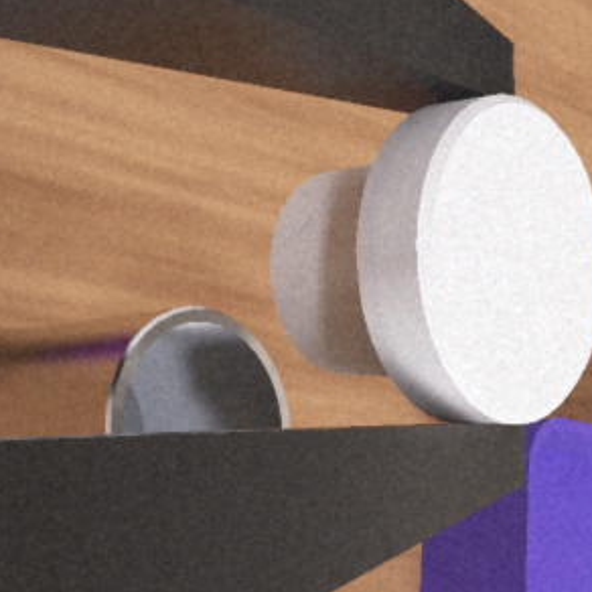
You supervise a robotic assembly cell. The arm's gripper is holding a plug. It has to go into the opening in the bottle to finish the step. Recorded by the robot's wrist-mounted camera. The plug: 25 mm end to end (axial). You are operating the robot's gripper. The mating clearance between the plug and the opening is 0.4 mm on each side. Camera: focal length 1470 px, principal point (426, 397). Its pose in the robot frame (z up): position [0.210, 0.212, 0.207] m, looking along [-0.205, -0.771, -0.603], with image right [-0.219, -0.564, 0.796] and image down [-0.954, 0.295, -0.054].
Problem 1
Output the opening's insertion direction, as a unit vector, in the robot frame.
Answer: [0.00, 0.00, -1.00]
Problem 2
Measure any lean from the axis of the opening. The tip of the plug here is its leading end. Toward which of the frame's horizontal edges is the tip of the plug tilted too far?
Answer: Toward the top edge
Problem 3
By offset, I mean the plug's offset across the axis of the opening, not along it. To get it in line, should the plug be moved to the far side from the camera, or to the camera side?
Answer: To the camera side, 11.2 mm.
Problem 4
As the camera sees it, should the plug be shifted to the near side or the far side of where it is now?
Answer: the near side
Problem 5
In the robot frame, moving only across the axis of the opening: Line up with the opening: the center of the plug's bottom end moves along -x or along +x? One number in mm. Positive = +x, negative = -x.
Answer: -13.6
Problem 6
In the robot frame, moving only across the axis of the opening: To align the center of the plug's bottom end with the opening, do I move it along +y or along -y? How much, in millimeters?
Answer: +y, 14.3 mm
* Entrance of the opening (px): (206, 432)
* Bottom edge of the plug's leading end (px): (346, 373)
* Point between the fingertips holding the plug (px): (489, 268)
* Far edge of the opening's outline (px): (281, 421)
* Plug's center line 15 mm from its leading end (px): (447, 265)
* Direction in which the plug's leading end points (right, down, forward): [-0.79, 0.01, 0.61]
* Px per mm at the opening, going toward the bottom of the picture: 9.0
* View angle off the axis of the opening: 44°
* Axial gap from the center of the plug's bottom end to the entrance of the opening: 12.2 mm
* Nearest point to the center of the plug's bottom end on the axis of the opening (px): (287, 428)
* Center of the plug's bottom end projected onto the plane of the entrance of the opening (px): (260, 284)
